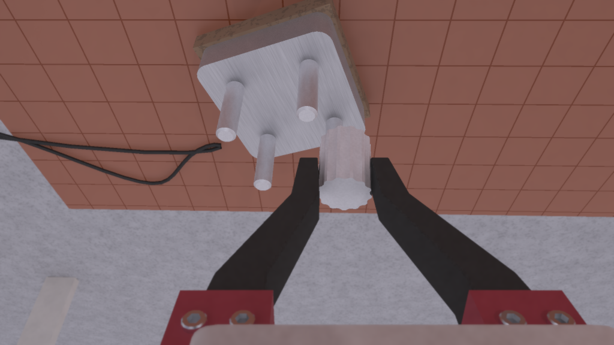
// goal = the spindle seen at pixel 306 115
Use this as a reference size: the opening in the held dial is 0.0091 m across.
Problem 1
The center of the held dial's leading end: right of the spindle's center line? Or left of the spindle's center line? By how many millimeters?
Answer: Right, 14.2 mm
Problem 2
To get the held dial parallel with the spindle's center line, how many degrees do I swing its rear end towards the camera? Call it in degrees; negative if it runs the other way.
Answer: 0
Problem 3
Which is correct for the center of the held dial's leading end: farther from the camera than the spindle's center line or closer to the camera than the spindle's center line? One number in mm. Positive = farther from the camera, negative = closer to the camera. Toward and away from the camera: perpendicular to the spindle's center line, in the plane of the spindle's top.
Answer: -16.1
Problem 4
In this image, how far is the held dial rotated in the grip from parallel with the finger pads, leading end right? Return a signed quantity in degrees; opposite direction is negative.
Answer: 4
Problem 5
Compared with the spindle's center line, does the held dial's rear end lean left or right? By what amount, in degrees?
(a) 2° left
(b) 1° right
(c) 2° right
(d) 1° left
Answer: a
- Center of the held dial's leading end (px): (345, 143)
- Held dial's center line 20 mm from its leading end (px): (344, 191)
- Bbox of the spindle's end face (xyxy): [298, 109, 315, 121]
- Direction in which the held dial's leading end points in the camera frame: [0.07, -0.77, 0.63]
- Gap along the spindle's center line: 30.1 mm
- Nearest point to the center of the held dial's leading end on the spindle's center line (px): (304, 173)
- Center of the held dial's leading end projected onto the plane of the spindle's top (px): (343, 84)
